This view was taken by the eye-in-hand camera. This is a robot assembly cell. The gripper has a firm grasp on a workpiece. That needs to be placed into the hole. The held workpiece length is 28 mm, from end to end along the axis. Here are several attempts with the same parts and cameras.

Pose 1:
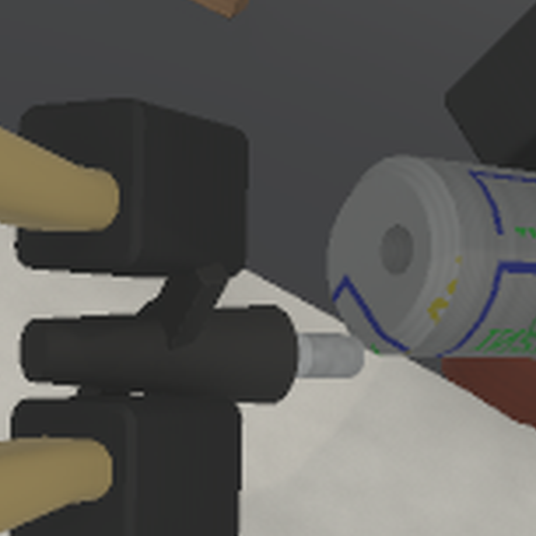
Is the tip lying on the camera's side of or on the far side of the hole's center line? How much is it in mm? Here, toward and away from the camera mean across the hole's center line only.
2.6 mm to the far side
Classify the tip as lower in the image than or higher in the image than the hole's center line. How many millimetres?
8.5 mm lower
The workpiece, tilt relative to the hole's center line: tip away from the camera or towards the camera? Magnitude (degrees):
0.0°
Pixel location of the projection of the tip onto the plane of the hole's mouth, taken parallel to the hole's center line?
(371, 356)
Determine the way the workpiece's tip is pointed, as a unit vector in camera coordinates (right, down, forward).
[0.84, 0.02, 0.54]

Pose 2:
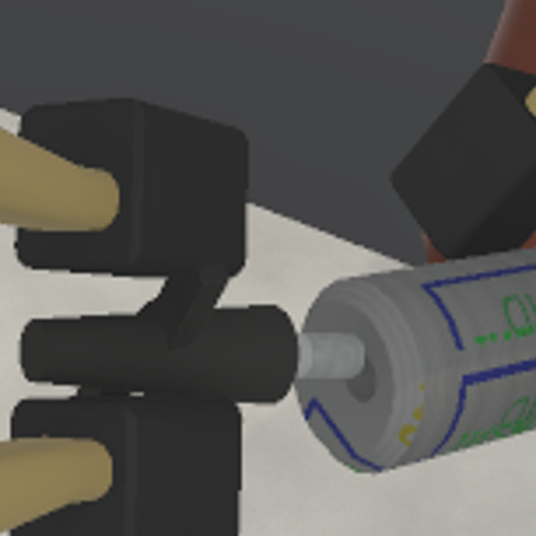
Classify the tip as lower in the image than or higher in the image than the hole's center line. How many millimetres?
1.8 mm higher
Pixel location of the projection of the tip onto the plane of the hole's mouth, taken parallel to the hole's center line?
(357, 354)
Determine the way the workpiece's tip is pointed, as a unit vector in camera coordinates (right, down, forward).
[0.84, 0.02, 0.54]

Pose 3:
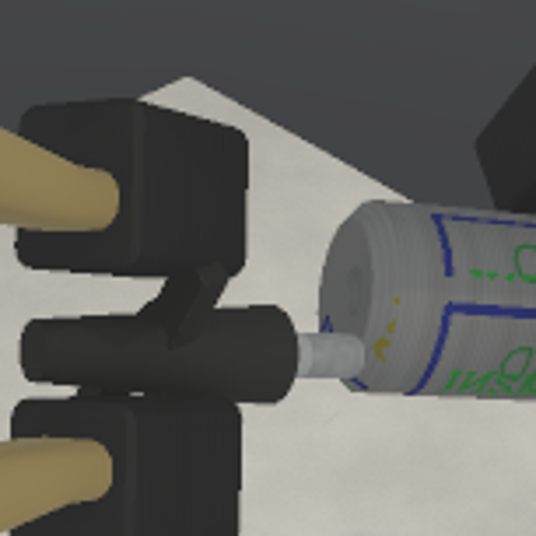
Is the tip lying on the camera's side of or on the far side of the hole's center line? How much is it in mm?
3.8 mm to the camera's side
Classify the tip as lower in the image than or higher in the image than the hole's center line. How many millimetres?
5.3 mm lower
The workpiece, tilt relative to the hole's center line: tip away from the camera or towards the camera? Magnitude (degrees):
18.7° away
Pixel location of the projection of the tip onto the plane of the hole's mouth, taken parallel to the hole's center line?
(366, 356)
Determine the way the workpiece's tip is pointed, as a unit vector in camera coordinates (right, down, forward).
[0.84, 0.02, 0.54]

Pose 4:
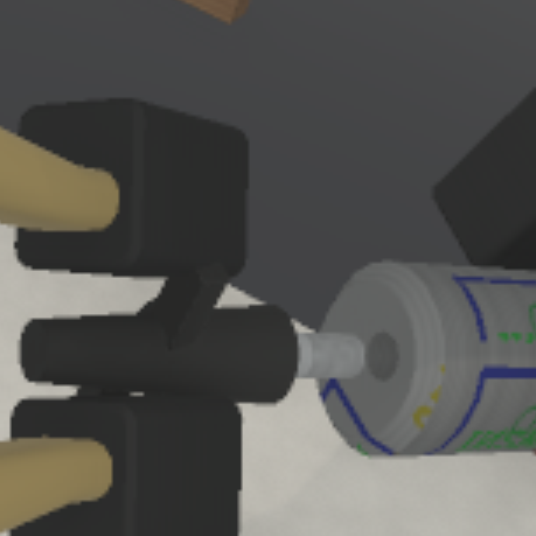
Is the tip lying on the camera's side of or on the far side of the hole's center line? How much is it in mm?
0.0 mm
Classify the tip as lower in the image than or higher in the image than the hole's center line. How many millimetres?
0.0 mm
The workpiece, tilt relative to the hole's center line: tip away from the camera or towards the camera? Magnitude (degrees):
0.0°
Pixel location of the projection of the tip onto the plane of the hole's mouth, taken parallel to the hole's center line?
(382, 356)
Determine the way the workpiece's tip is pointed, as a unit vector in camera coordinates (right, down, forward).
[0.84, 0.02, 0.54]

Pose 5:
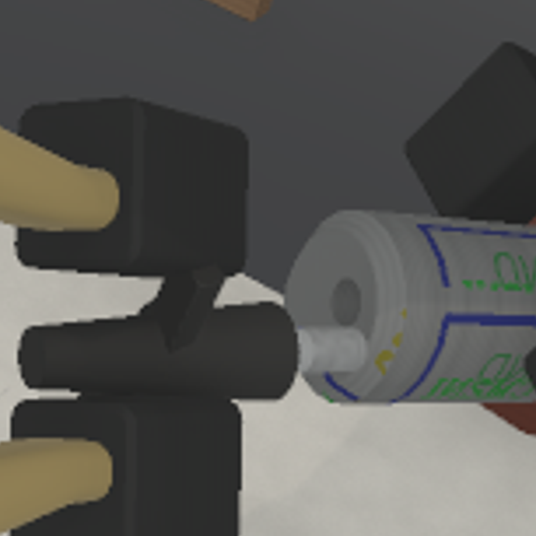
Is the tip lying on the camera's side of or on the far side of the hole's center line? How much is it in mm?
3.1 mm to the camera's side
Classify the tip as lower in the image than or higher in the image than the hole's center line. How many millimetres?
3.7 mm lower
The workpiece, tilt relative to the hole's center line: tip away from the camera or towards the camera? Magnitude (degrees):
0.1° away
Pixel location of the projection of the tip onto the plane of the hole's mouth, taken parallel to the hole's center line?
(368, 349)
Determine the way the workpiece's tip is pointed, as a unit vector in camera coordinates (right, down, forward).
[0.85, -0.01, 0.52]

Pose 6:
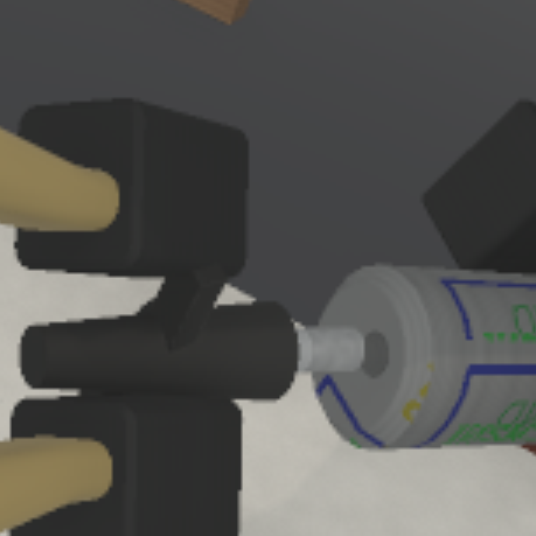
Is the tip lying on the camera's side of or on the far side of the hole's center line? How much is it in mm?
6.0 mm to the camera's side
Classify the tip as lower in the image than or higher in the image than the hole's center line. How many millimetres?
0.4 mm higher
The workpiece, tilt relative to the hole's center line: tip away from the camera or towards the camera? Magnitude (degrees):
0.1° towards
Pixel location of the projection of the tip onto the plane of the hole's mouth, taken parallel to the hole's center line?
(421, 350)
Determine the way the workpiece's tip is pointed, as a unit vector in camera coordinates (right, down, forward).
[0.85, -0.01, 0.53]
